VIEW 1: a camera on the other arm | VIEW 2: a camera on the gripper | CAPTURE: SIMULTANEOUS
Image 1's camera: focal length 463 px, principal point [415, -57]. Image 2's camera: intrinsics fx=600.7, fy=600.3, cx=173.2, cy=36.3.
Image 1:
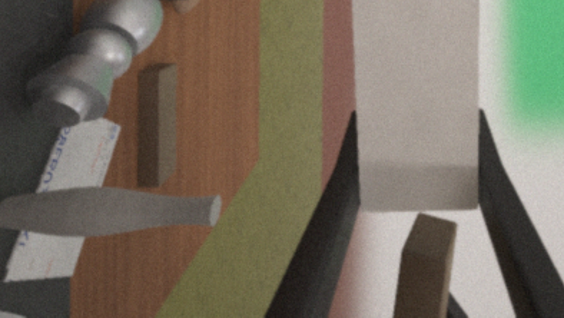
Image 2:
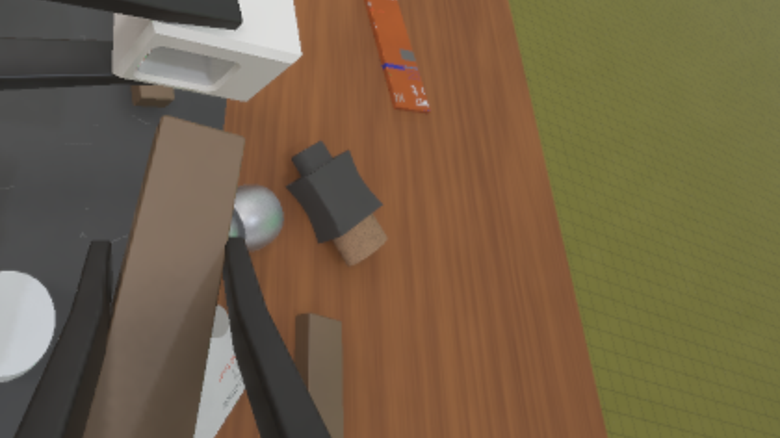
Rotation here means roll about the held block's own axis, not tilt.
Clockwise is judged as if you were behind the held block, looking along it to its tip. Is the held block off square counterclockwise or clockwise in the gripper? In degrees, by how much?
10° clockwise
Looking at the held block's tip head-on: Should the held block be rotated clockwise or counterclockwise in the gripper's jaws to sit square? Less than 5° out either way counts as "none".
clockwise
